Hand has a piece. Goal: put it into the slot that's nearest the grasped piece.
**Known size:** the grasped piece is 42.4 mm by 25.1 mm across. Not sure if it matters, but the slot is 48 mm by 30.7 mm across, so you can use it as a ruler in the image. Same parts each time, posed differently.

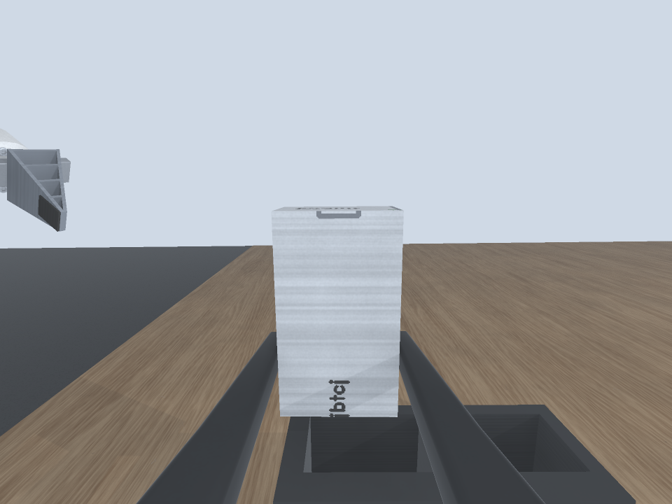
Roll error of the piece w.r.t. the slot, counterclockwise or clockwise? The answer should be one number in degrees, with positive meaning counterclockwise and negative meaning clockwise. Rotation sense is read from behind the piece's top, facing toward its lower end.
-0.8

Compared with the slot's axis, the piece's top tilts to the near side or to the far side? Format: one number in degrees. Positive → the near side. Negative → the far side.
0.0

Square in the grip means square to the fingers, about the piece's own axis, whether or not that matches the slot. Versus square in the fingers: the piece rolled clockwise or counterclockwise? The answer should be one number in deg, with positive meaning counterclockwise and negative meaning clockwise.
-0.8

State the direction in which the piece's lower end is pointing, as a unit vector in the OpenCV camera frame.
[0.01, 0.98, 0.19]

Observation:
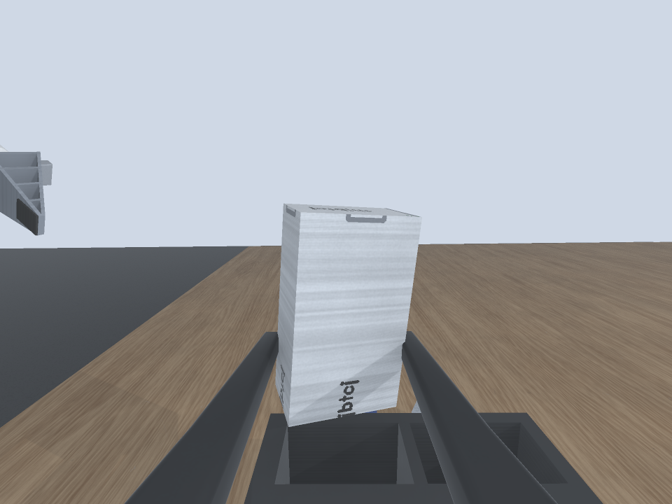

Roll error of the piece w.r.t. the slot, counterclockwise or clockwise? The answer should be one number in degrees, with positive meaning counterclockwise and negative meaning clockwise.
20.5

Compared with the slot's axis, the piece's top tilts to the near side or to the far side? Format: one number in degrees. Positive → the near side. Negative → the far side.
2.0

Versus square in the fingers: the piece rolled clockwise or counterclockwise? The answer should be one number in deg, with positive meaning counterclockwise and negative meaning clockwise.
20.4

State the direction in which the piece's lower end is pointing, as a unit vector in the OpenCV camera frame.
[-0.08, 0.97, 0.22]

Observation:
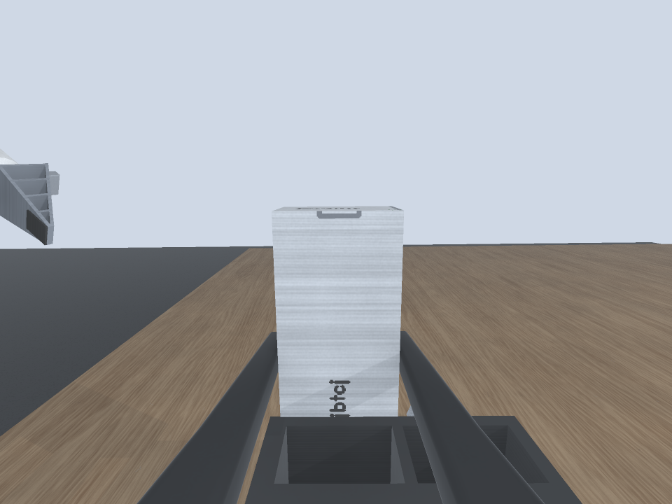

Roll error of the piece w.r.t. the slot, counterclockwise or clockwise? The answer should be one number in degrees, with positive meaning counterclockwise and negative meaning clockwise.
0.0

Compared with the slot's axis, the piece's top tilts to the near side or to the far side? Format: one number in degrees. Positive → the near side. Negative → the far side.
0.0

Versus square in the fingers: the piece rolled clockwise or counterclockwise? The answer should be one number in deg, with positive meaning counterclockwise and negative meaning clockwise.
0.0

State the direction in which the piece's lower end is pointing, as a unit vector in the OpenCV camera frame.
[0.01, 0.98, 0.19]

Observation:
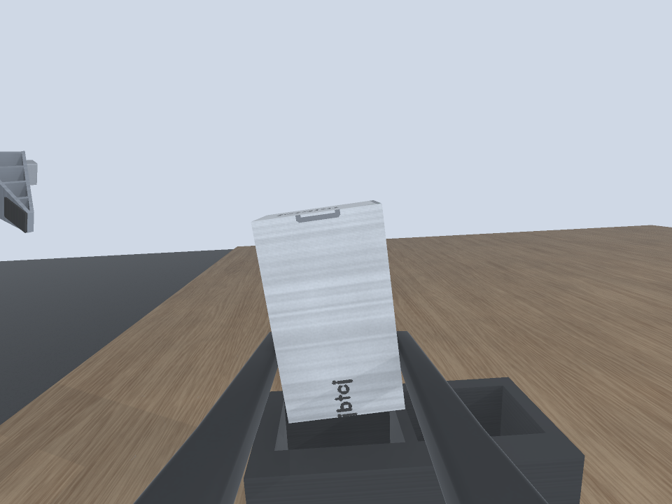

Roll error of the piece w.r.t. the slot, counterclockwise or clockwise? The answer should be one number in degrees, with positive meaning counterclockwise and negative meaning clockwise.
-2.4

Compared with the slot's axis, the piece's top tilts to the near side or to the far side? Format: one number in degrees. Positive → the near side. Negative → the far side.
0.0

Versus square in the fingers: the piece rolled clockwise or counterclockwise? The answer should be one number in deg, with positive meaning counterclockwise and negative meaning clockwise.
0.0

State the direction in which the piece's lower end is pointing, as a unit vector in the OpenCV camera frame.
[0.14, 0.97, 0.19]

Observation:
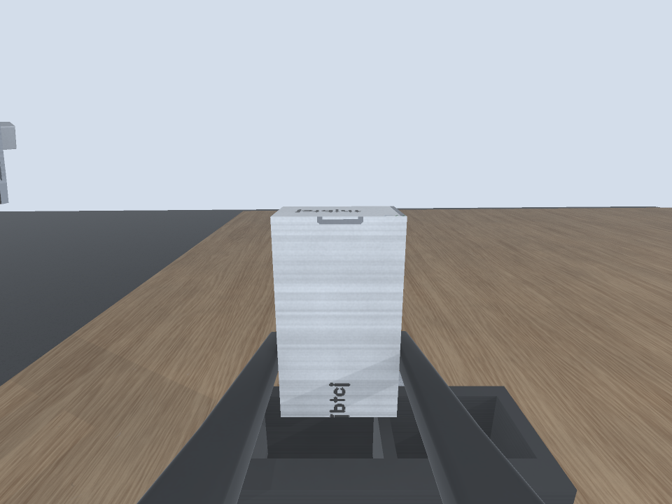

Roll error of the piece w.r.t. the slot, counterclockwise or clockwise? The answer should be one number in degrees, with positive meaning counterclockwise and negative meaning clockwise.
0.0

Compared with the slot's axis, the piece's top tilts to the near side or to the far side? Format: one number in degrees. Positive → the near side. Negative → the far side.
-2.1

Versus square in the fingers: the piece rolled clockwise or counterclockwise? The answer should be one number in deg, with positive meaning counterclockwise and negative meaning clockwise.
0.0

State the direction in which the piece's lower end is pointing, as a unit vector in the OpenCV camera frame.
[0.00, 0.97, 0.26]

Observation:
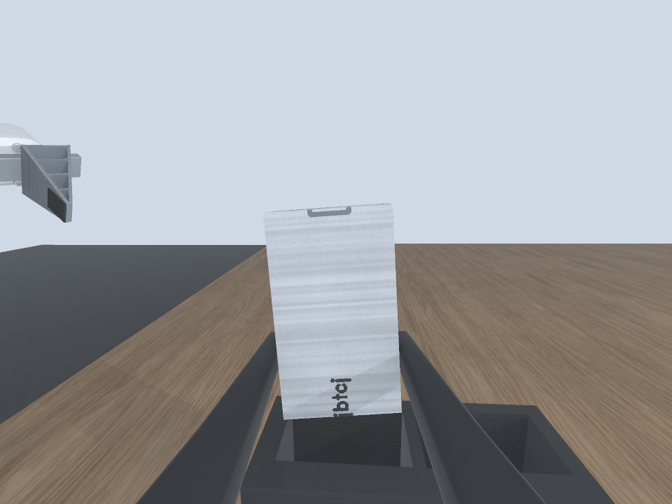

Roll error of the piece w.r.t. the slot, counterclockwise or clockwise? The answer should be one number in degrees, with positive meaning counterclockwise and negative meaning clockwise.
3.9

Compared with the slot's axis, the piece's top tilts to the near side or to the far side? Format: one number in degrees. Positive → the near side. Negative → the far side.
-2.2

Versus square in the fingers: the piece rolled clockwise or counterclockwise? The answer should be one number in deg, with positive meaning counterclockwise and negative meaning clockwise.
-0.1

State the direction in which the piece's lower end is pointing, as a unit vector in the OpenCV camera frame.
[0.07, 0.99, 0.15]

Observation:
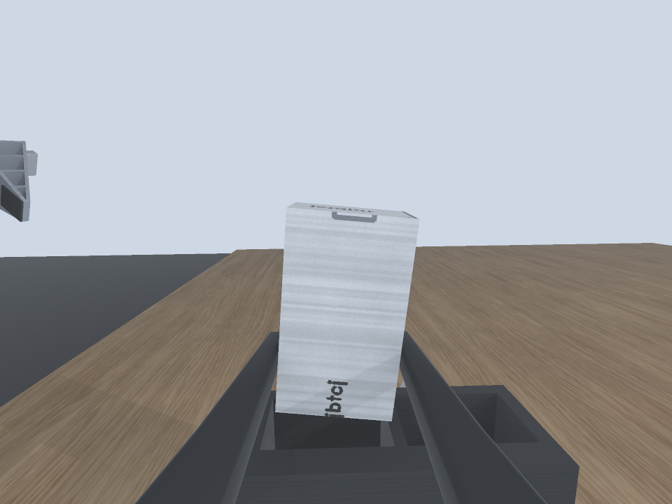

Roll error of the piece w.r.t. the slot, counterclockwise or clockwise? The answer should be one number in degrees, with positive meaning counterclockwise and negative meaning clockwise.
-1.9

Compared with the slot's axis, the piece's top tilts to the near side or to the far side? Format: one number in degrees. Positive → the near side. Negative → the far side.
2.9

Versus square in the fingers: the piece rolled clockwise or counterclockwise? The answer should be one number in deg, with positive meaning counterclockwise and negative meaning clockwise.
-0.1

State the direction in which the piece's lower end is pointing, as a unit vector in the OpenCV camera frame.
[-0.09, 0.97, 0.21]

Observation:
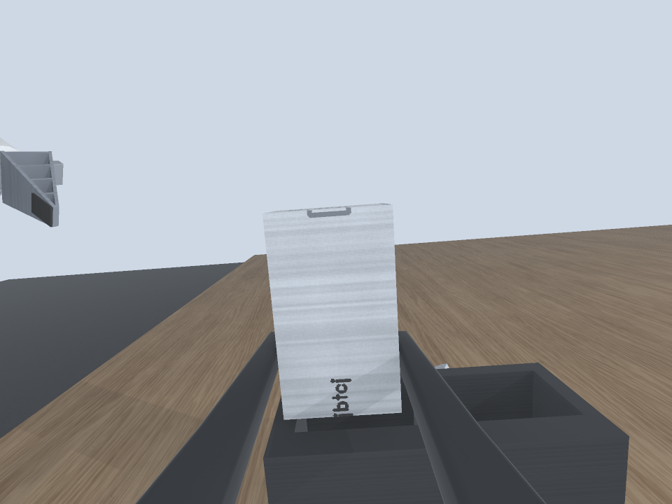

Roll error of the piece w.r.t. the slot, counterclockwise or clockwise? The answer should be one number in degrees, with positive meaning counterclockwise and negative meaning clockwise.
0.0

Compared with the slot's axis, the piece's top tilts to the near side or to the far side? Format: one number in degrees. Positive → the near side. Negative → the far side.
0.2

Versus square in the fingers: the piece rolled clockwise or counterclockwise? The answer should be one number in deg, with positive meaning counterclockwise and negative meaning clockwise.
-0.1

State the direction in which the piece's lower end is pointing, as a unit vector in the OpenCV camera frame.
[0.07, 0.99, 0.16]
